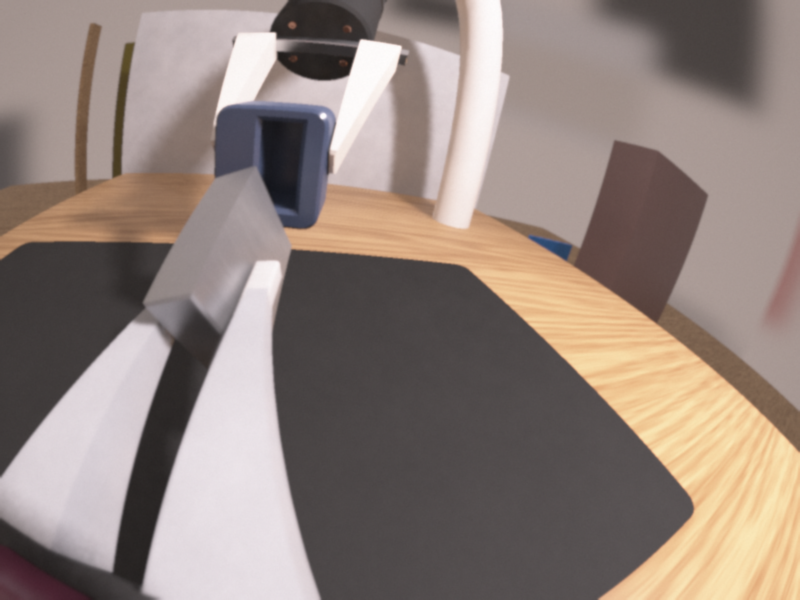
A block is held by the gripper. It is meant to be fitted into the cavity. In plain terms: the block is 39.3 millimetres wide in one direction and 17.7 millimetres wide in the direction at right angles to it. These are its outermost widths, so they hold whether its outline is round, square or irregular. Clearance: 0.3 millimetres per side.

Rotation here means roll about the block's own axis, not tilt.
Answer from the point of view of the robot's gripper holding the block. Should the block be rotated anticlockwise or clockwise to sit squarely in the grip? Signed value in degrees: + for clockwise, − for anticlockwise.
13
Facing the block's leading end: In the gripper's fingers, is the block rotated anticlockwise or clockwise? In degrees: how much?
clockwise, 13°
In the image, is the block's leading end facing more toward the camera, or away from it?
away
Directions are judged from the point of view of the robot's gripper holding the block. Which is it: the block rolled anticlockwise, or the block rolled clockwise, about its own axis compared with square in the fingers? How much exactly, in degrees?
anticlockwise, 13°
